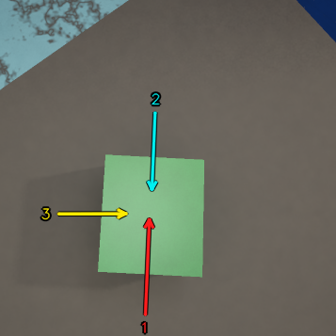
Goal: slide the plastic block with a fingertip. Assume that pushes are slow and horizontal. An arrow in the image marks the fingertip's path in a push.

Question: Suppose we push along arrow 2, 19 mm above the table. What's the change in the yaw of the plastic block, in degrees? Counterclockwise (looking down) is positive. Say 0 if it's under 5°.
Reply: 0
